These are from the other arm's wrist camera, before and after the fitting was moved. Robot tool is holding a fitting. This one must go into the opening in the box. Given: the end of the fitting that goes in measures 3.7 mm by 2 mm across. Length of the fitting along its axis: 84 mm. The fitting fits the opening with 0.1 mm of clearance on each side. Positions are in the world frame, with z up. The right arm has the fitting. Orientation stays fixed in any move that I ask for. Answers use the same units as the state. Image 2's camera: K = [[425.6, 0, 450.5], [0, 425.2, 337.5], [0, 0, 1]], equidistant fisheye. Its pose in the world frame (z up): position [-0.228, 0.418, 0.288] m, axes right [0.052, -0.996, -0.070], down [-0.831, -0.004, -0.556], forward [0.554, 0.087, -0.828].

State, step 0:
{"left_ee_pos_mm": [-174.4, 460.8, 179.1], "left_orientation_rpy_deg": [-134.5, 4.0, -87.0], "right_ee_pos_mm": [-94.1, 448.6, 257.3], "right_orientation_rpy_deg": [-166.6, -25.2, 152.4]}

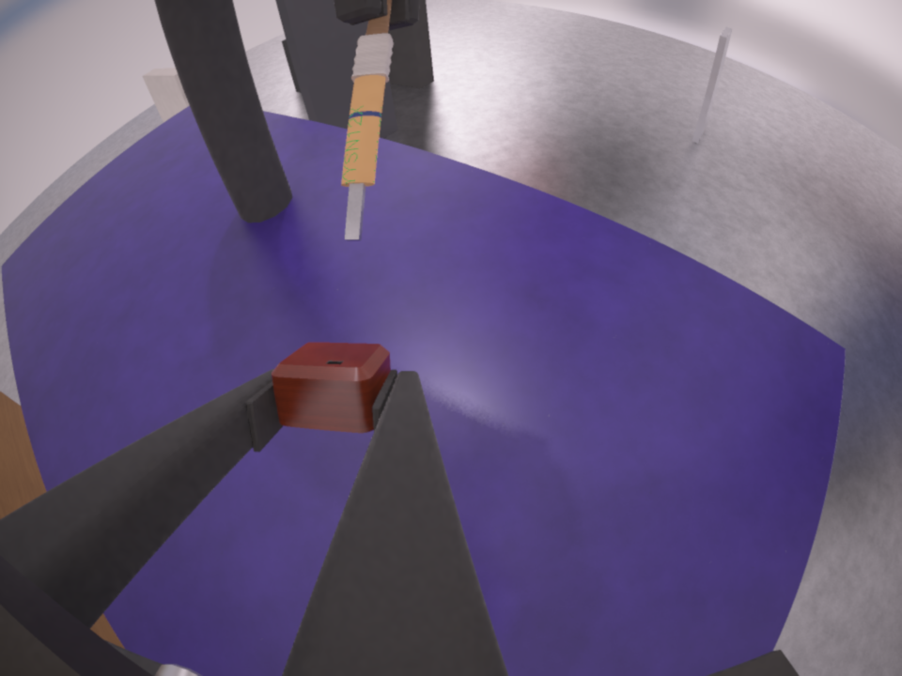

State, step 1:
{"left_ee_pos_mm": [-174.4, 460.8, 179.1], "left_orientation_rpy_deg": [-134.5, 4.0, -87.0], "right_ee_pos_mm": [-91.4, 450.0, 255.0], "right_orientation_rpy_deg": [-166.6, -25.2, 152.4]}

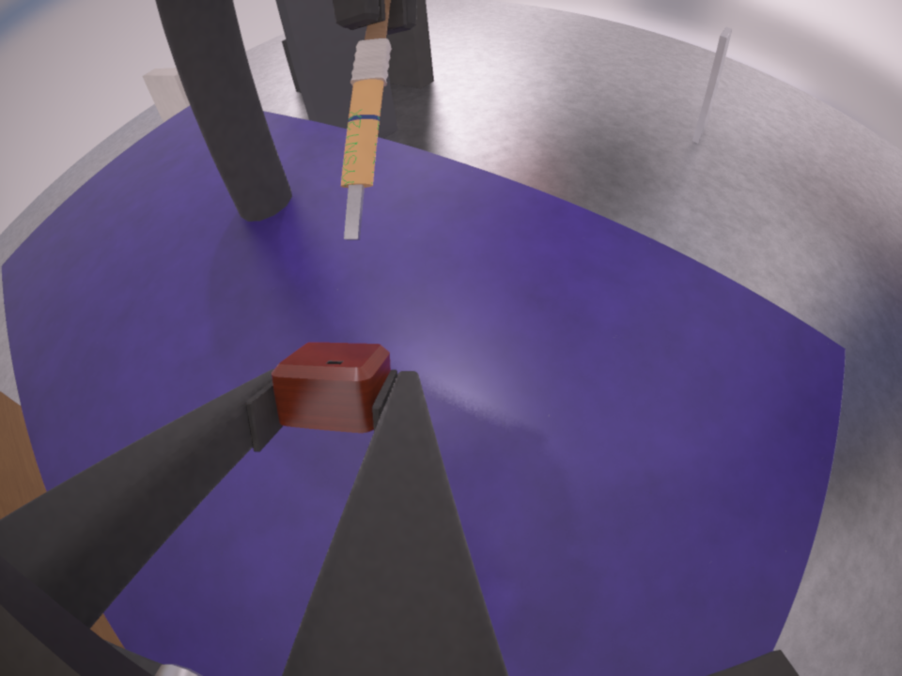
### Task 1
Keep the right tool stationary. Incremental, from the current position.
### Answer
[0.0, 0.0, 0.0]

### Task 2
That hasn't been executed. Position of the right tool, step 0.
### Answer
[-94.1, 448.6, 257.3]
